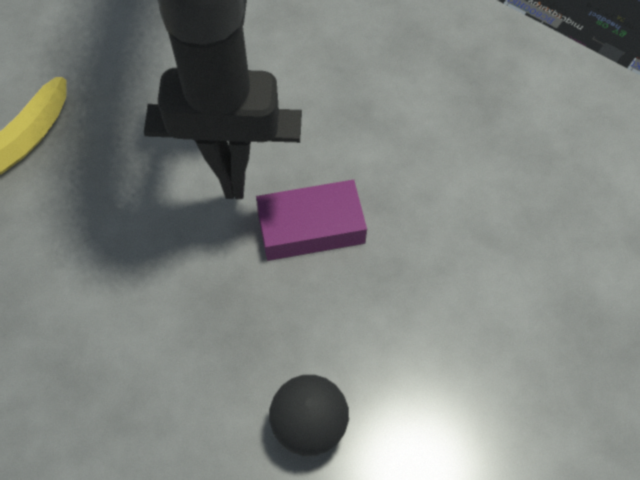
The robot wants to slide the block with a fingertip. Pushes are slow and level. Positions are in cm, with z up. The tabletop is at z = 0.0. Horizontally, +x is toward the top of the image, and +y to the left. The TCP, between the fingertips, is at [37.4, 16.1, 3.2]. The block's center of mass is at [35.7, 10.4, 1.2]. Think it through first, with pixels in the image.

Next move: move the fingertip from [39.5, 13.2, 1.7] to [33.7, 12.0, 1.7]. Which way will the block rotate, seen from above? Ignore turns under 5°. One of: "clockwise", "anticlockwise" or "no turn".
Center of mass: [310, 220]
Path: [275, 173] to [289, 239]
Looking along the push, its line passes 1.9 cm right of the center of mass.
Pushing on the right turns it counterclockwise.
Answer: anticlockwise
